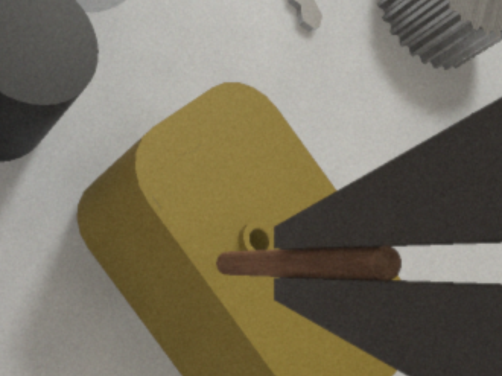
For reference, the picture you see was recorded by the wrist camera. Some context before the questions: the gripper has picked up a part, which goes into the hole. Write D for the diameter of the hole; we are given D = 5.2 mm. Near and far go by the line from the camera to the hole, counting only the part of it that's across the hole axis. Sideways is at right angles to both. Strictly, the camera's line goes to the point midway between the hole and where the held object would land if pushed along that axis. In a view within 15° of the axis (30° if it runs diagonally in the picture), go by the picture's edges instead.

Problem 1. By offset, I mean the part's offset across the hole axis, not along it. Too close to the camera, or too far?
Too close.
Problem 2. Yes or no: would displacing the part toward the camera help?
No
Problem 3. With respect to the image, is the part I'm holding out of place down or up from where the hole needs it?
down
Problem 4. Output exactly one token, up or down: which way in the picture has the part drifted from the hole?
down
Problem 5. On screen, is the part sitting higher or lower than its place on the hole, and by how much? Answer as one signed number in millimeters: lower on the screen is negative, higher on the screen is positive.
-1.2 mm
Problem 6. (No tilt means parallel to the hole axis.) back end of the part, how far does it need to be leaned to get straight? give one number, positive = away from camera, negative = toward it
+17°
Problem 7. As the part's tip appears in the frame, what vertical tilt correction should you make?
Tip tilted down
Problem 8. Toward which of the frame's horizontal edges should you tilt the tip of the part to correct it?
Toward the bottom edge
